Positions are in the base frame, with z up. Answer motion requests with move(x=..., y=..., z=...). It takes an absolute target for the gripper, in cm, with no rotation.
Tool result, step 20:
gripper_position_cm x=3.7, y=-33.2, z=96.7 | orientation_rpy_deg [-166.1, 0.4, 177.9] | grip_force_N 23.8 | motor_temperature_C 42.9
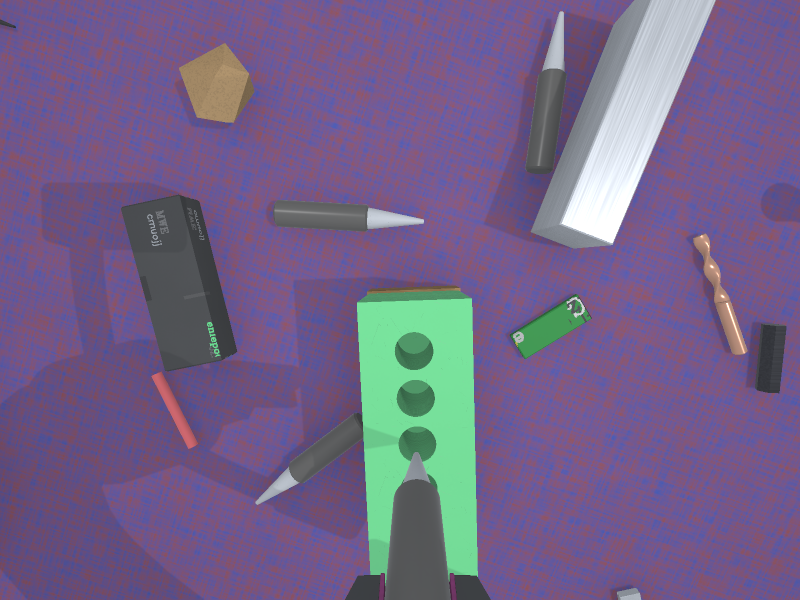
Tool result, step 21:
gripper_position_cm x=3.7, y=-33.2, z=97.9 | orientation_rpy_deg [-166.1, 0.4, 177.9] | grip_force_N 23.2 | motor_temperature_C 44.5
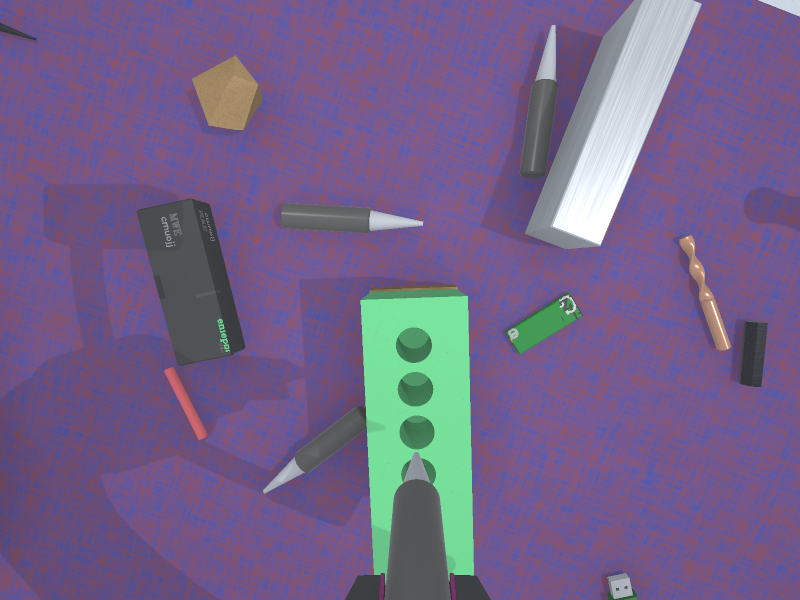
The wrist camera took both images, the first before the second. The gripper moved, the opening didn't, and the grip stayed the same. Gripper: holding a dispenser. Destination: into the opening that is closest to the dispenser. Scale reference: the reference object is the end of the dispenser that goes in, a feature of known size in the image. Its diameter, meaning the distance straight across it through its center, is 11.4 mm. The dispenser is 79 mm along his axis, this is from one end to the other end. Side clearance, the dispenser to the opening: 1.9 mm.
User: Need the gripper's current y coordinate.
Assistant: -33.2

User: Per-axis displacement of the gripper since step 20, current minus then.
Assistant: x=0.0, y=0.0, z=1.2
